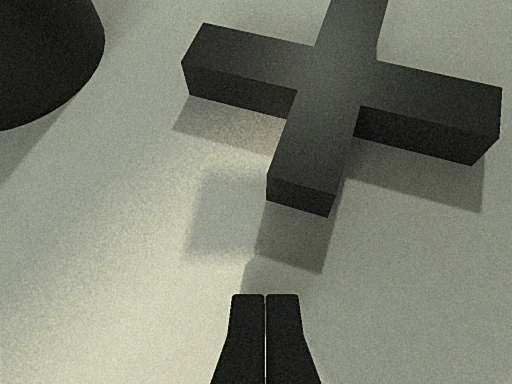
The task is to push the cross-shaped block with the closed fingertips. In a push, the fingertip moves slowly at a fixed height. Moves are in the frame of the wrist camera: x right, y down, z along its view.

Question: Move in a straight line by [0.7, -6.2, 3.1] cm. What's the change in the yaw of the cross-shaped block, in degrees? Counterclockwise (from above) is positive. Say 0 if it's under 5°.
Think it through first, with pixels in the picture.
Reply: The push goes from [265, 306] to [281, 109].
In the picture, it goes mostly up.
The center of mass is at [332, 91]. Projected to the push's height, it's at [330, 99].
The push's line passes left of the center of mass.
Pushing up, left of the center of mass, turns it clockwise.
Answer: -14

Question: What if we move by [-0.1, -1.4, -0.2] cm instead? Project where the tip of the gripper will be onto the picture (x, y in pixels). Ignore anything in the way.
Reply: [261, 257]
